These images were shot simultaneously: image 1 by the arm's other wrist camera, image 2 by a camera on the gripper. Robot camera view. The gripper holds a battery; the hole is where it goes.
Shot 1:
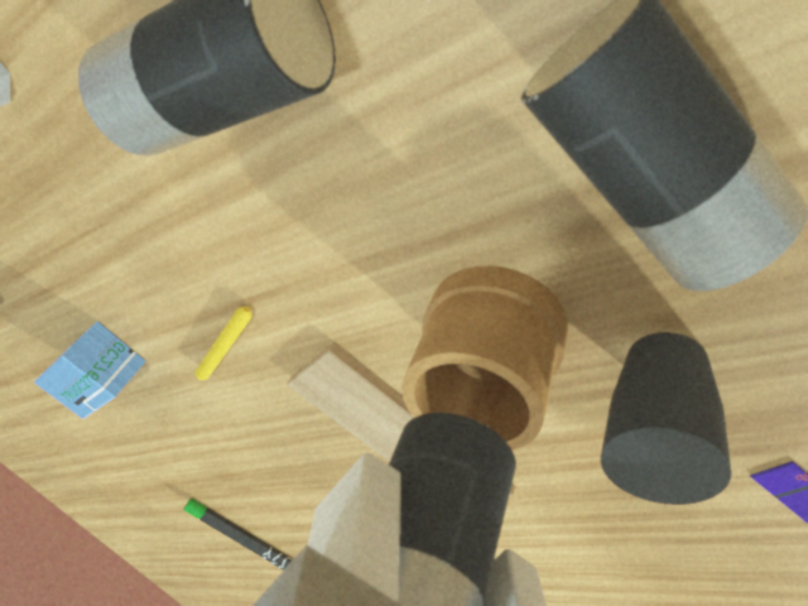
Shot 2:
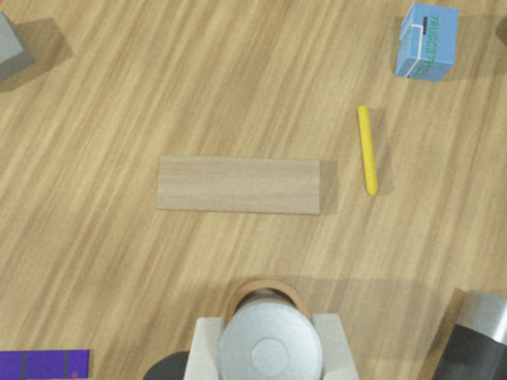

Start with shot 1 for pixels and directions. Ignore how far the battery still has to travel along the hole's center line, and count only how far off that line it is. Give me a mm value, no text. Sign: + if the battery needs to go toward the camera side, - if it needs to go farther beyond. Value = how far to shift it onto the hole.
-1
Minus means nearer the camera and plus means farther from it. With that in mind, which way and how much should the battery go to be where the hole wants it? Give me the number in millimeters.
+1 mm
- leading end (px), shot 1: (457, 451)
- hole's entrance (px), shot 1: (470, 405)
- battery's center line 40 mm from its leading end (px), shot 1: (413, 587)
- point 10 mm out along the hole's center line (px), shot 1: (462, 431)
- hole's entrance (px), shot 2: (266, 323)
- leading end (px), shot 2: (267, 330)
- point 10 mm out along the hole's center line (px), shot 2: (267, 325)
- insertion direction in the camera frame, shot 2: [0.02, 0.20, 0.98]
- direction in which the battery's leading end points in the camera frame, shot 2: [0.01, 0.20, 0.98]
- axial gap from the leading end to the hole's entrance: 18 mm
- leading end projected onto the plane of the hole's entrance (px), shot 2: (267, 325)
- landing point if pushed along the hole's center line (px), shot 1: (472, 404)
